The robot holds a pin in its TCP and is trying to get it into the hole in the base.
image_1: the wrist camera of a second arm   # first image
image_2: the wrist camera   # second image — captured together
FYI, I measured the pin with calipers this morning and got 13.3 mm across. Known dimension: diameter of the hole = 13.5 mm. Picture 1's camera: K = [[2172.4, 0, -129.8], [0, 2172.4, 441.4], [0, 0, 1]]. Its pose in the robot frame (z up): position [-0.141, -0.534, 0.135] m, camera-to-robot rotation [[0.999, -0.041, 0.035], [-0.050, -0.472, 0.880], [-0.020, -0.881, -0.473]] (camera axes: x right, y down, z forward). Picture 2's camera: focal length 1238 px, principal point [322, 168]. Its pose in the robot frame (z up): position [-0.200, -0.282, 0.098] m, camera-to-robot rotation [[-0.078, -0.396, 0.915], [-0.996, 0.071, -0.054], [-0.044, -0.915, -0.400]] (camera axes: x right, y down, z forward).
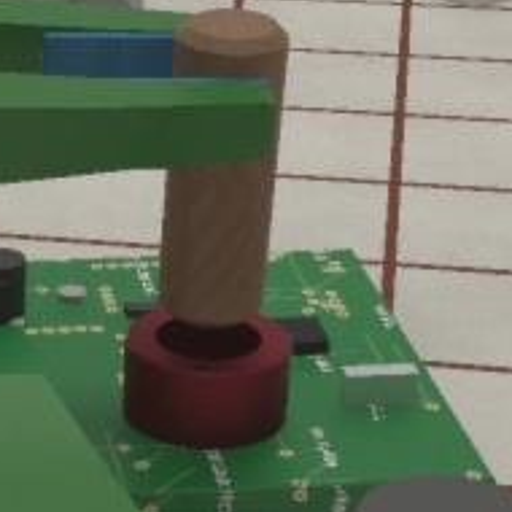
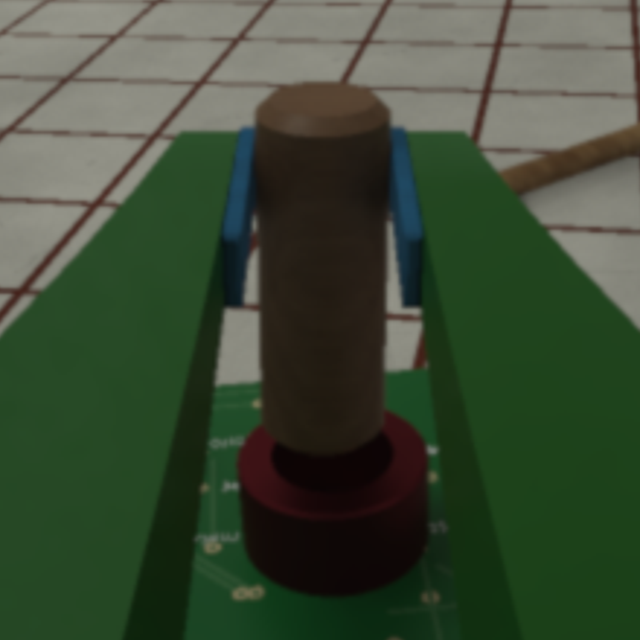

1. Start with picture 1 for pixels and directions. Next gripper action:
Swing the pin's upper end 2° further from the camera, pivoting on its tip. Move the pin 0.9 mm nearer to the camera. Then guide it straight in.
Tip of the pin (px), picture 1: [209, 308]
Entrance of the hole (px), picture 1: [208, 337]
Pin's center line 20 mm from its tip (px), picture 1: [221, 161]
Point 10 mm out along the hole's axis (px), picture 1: [212, 264]
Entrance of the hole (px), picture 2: [332, 453]
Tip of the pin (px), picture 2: [322, 426]
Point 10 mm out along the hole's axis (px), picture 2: [328, 375]
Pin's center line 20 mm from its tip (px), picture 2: [322, 260]
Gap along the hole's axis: 3.5 mm
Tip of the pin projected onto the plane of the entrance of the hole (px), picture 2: [324, 453]
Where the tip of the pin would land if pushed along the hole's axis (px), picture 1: [207, 333]
